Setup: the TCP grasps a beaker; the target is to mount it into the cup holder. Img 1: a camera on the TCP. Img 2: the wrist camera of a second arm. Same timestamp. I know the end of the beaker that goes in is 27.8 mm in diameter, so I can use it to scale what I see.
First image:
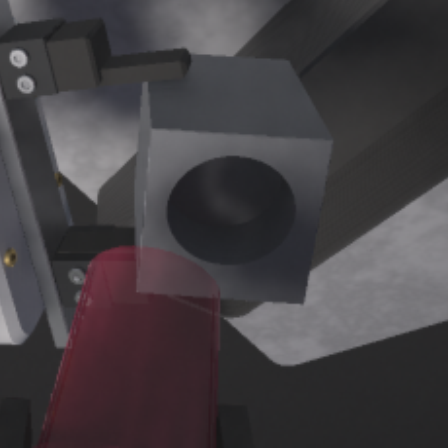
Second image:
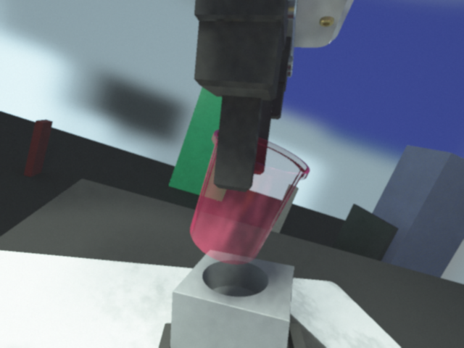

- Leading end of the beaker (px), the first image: (152,285)
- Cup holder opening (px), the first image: (230,212)
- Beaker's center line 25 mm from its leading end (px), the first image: (132,416)
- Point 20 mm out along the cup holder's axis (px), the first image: (244,269)
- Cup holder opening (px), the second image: (235,276)
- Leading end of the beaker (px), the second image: (225,236)
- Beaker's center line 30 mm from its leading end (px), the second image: (253,169)
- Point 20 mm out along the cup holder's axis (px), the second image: (238,236)
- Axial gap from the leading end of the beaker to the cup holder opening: 27.3 mm
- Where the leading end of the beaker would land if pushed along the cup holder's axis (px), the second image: (220,301)
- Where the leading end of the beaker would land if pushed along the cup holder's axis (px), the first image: (148,204)

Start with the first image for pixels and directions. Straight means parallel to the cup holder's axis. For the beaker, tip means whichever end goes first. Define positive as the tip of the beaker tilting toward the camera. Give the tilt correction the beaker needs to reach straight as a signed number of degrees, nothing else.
-17

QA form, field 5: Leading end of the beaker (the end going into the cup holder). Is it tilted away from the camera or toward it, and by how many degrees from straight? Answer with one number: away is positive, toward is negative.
-17°

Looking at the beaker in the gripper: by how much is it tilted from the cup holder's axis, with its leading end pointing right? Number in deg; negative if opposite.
13

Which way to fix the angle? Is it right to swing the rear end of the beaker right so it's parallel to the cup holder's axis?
Yes

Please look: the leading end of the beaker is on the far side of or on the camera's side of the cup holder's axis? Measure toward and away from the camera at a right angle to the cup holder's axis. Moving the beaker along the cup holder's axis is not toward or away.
Camera's side
